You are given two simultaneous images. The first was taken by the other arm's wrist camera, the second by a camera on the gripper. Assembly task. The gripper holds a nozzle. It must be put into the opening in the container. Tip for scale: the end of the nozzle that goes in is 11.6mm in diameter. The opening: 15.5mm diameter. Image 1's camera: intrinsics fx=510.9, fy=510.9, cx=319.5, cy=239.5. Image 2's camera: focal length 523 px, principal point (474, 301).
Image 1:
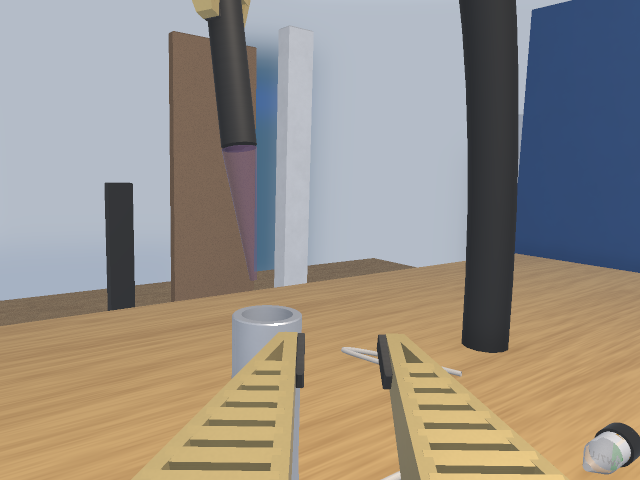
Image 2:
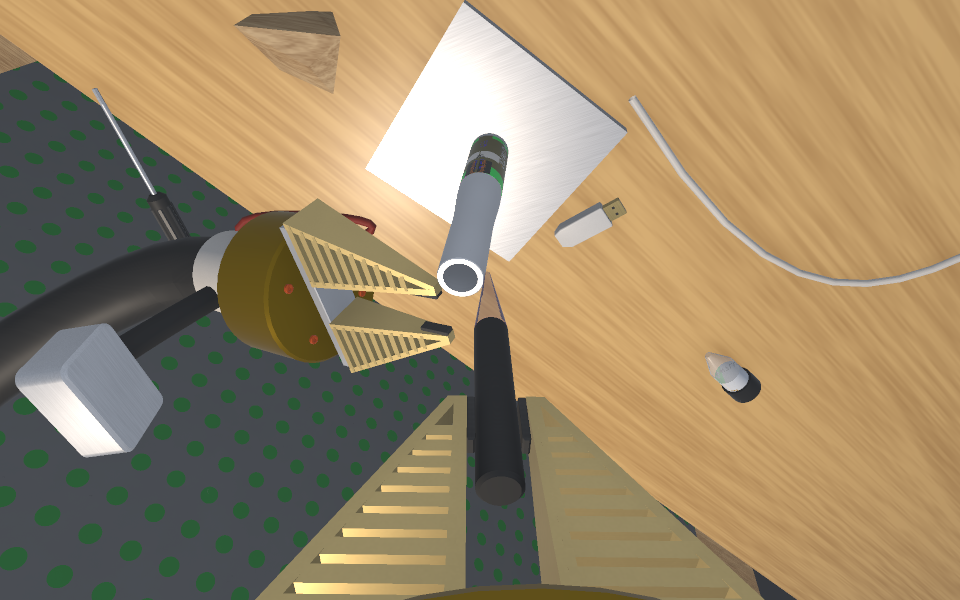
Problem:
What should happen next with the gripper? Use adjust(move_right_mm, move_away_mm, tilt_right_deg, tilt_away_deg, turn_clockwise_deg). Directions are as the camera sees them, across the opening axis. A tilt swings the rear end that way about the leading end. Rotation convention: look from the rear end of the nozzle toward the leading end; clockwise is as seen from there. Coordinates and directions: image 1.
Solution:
adjust(4.5, -14.4, 7, -9, 0)
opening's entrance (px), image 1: (267, 313)
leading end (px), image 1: (253, 280)
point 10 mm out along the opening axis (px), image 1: (267, 281)
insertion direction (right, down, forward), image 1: [-0.03, 0.99, 0.13]
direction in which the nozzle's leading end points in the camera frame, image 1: [0.11, 0.99, -0.01]
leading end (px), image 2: (487, 274)
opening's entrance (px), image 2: (460, 278)
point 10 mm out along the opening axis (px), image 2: (457, 291)
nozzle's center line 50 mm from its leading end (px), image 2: (491, 340)
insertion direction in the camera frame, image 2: [0.11, -0.62, 0.78]
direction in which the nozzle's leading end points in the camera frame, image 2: [0.00, -0.49, 0.87]
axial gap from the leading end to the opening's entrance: 7.3 mm
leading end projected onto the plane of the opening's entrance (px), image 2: (489, 264)
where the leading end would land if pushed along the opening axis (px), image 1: (253, 301)
